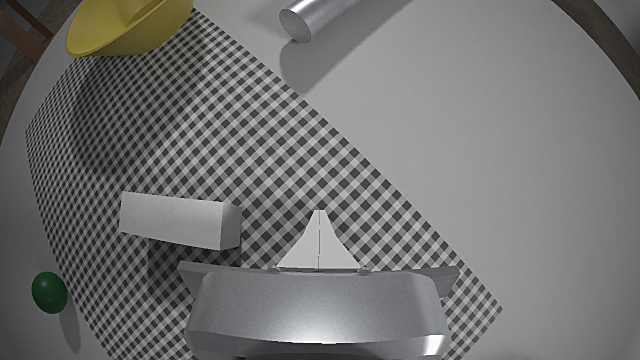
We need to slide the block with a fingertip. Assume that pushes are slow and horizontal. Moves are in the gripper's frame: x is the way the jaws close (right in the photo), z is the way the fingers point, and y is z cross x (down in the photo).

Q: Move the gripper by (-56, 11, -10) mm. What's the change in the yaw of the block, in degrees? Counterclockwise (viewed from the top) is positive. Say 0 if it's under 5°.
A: -14
